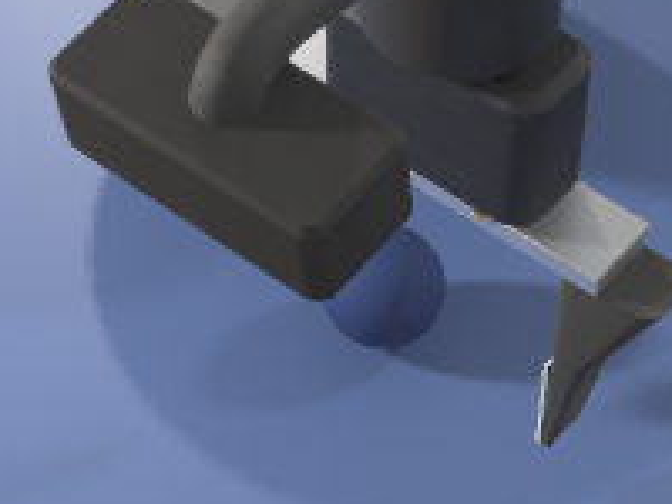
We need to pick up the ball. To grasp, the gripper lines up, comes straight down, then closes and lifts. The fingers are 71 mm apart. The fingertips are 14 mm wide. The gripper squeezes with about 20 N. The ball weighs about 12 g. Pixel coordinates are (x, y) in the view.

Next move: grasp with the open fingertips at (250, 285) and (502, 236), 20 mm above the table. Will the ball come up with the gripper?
Yes.
